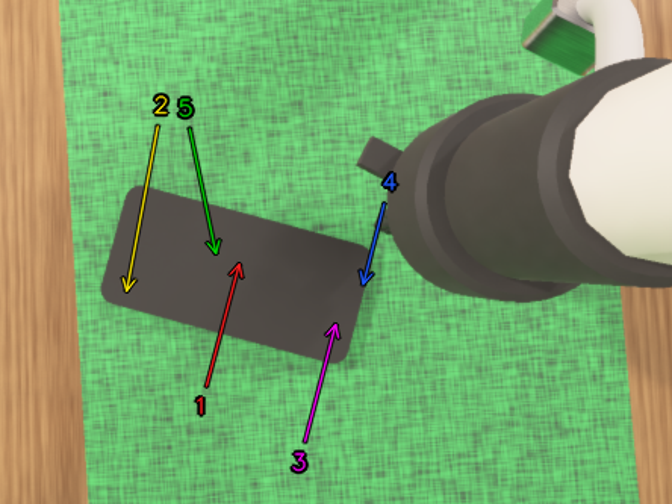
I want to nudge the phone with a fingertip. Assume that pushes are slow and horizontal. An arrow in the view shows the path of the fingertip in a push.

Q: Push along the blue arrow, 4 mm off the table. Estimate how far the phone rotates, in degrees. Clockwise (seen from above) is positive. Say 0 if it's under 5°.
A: 13
